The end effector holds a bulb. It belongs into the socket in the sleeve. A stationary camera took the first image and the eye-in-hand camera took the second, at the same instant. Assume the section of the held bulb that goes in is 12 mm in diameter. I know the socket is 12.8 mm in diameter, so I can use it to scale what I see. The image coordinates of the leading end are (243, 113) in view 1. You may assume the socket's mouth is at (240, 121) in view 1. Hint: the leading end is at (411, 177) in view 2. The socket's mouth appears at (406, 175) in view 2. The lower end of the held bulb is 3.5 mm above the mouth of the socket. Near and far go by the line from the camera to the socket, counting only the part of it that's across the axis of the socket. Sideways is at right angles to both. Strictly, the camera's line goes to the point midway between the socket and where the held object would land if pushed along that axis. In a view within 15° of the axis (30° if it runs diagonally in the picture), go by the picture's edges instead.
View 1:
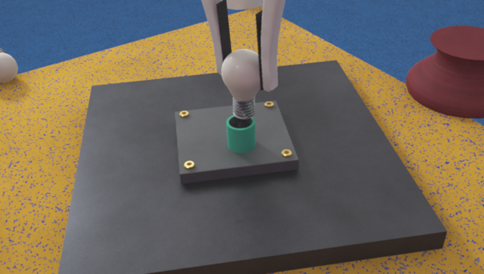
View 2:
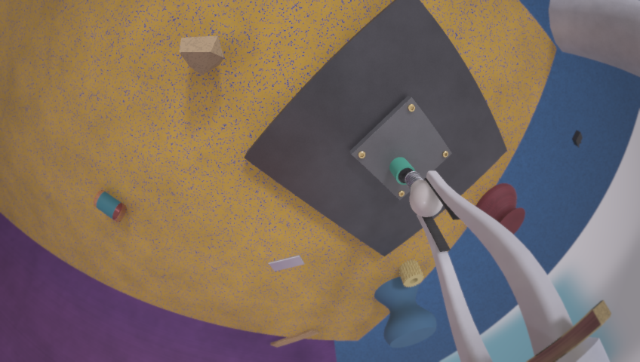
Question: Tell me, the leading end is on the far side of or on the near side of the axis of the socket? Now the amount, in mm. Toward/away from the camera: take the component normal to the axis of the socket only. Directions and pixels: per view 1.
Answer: far side, 3 mm
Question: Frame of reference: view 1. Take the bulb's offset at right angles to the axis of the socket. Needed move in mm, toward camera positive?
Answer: 3 mm
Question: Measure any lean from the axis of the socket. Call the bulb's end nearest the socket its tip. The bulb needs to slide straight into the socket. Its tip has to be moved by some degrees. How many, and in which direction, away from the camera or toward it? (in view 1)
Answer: 2 degrees, toward the camera.
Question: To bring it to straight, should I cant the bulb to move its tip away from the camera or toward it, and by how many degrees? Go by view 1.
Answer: Tip toward the camera, 2°
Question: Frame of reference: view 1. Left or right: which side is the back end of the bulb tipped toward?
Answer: Right
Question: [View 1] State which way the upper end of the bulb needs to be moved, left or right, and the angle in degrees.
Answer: Left, 2 degrees
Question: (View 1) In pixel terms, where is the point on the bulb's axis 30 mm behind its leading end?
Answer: (243, 64)
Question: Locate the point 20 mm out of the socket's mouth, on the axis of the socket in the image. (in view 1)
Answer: (239, 89)
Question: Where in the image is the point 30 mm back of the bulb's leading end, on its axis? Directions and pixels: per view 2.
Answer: (429, 203)
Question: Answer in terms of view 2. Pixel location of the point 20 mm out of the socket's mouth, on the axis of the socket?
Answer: (417, 190)
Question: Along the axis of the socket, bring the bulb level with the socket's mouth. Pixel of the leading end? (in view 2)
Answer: (409, 175)
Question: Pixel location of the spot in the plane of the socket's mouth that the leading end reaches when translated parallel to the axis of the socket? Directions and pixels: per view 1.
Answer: (244, 118)
